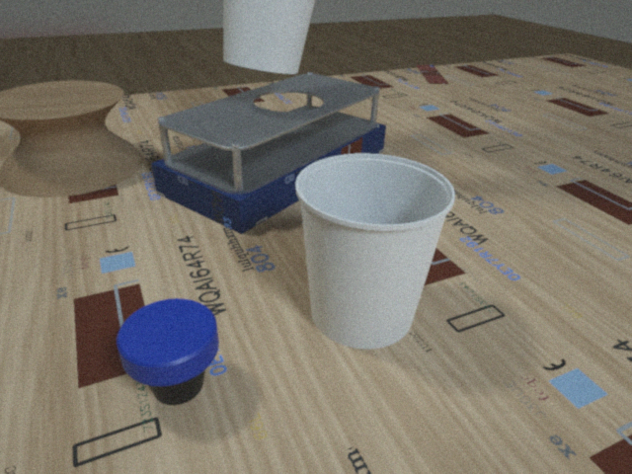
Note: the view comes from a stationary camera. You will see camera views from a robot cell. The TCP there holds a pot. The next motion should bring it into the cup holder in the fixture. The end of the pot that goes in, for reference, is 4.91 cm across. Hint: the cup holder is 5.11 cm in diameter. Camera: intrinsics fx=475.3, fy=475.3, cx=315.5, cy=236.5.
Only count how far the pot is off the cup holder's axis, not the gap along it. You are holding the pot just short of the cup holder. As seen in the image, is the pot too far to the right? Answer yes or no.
No
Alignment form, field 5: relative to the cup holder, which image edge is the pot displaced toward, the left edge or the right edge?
Left edge
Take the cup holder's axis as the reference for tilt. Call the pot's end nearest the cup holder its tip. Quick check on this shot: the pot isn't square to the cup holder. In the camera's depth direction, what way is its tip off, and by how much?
Toward the camera, 8°
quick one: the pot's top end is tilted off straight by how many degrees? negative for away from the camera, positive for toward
-8°
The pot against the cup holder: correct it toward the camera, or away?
away
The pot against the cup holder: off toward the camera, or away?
toward the camera
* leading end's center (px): (261,66)
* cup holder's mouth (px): (288,100)
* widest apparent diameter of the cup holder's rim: 71 px
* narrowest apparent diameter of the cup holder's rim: 21 px
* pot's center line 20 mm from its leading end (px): (264,34)
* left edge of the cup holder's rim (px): (253,100)
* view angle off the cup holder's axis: 73°
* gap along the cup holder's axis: 26.9 mm
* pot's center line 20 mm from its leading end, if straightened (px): (259,34)
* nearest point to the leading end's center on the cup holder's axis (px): (288,61)
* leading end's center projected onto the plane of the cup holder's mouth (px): (262,106)
